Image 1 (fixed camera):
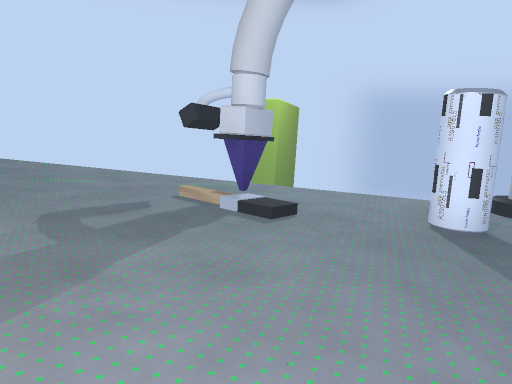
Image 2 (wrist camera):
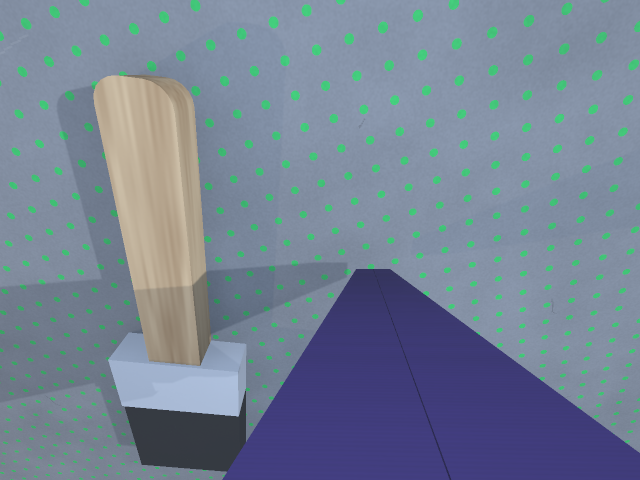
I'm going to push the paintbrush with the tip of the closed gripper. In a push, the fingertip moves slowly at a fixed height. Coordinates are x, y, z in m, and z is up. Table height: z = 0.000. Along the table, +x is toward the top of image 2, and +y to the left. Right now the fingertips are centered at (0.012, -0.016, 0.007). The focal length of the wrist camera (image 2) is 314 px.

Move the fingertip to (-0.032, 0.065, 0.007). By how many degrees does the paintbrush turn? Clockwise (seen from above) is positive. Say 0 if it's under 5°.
-11
